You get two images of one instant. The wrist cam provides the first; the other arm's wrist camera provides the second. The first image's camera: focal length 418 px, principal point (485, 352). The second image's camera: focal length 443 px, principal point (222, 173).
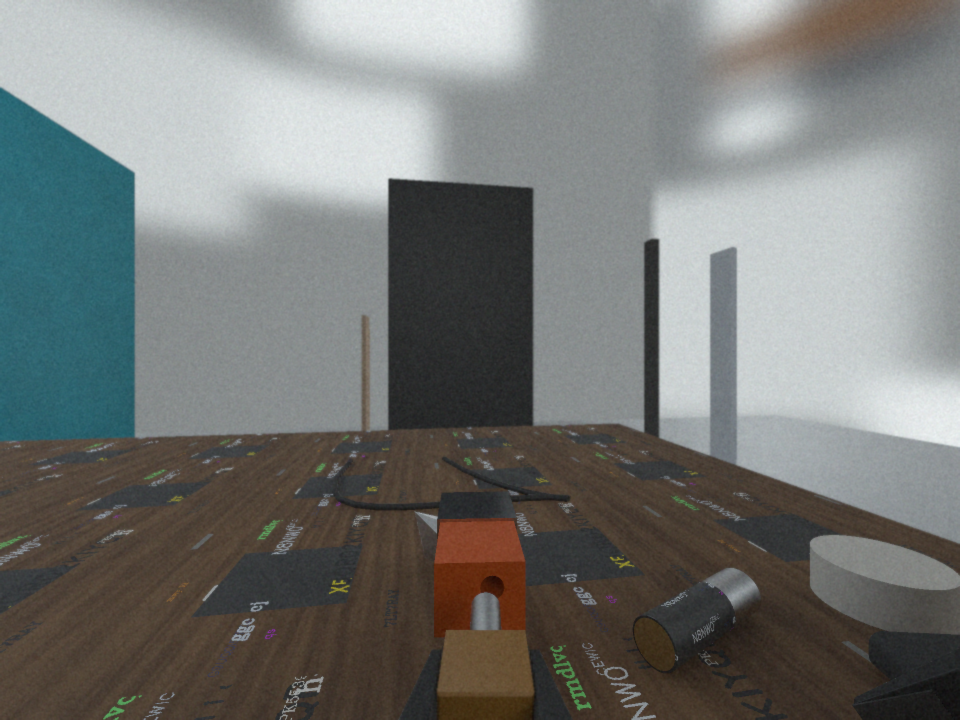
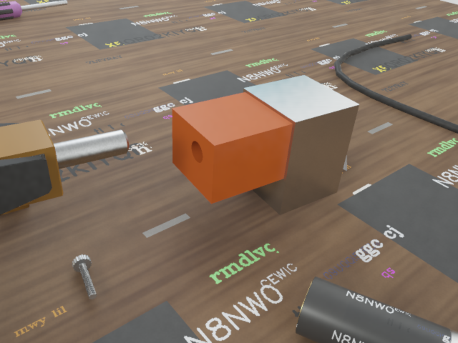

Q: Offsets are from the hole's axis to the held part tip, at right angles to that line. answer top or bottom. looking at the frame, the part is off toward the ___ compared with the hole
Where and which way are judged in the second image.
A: top

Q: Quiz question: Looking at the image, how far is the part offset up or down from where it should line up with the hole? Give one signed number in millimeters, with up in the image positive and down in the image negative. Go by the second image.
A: +11 mm

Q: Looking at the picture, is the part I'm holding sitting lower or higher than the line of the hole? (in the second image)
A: higher

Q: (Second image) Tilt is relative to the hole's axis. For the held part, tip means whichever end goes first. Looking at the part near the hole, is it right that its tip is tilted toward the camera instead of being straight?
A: Yes

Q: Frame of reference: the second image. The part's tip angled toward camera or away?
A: toward

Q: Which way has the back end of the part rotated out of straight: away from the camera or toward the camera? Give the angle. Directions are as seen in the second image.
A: Away from the camera, 2°

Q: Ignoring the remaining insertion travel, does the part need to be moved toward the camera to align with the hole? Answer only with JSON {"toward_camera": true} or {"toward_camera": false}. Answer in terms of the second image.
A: {"toward_camera": false}

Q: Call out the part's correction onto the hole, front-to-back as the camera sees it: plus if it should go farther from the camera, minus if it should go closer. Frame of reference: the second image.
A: +3 mm

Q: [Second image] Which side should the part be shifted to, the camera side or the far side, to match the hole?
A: The far side, 3 mm.

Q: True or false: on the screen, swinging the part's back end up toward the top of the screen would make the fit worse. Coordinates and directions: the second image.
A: True

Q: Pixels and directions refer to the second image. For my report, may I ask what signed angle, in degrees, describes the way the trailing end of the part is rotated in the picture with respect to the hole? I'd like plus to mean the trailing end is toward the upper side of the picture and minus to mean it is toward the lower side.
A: +2°

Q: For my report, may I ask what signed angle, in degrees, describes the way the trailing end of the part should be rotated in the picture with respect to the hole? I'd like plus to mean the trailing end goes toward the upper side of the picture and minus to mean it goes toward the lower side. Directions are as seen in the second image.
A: -2°
